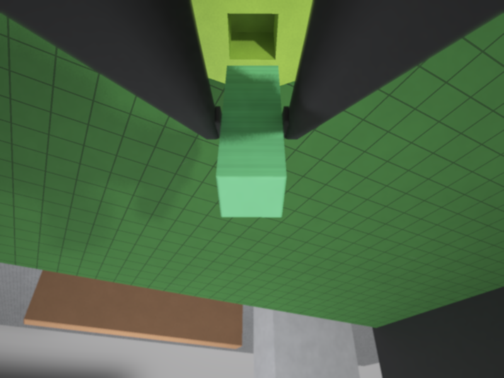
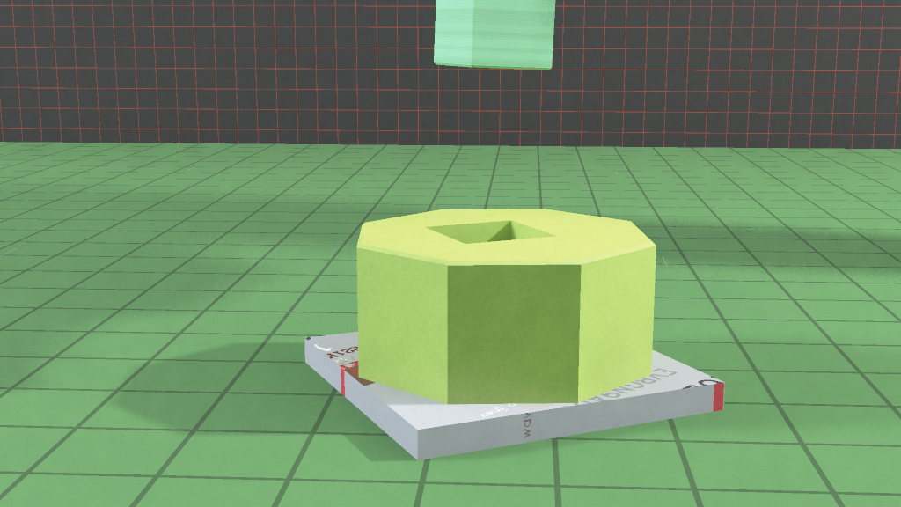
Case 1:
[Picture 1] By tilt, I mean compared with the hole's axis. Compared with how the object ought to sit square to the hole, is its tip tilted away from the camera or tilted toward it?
Away from the camera

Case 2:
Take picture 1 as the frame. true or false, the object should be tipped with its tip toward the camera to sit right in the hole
true
